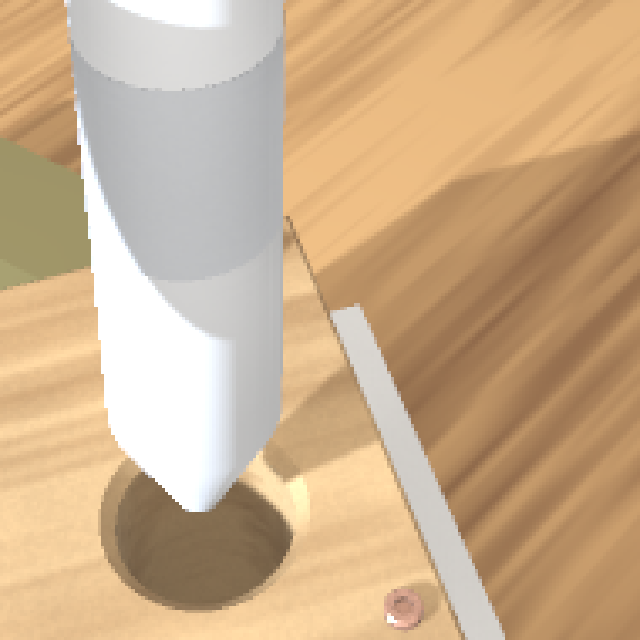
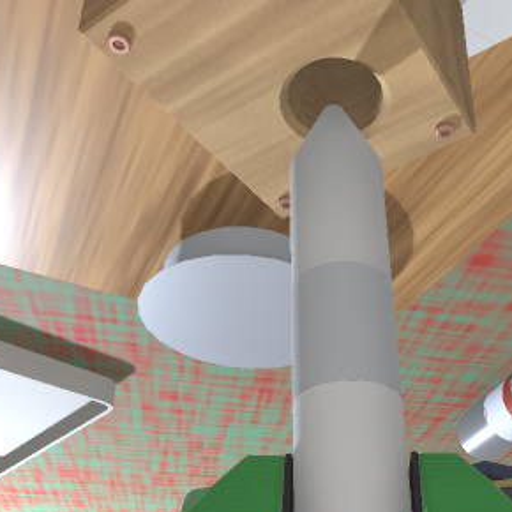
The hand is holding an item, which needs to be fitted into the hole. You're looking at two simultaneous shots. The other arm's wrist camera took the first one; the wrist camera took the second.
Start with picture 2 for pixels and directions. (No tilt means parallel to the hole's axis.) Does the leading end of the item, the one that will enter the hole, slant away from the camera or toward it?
away

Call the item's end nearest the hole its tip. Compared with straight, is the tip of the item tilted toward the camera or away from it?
The tip is tilted 2° away from the camera.

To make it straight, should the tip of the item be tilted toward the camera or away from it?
The tip should be tilted 2° toward the camera.

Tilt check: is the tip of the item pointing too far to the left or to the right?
left

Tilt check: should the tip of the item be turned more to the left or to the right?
right
